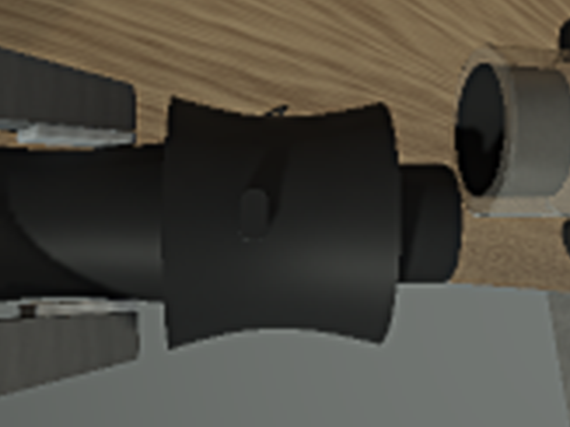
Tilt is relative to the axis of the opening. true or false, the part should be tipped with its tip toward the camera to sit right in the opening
false
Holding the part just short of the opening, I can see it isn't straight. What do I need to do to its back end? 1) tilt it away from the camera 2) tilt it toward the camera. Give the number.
2
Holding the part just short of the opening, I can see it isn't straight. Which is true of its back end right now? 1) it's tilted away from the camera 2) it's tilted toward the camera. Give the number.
1
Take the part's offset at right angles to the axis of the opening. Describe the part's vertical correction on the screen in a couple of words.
Move it up
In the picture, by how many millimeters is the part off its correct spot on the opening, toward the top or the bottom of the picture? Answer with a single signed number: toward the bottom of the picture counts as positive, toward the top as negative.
+11.9 mm
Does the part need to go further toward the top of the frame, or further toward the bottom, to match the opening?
Further toward the top
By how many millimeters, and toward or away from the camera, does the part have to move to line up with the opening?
5.8 mm toward the camera.
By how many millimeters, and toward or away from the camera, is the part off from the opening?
5.8 mm away from the camera.
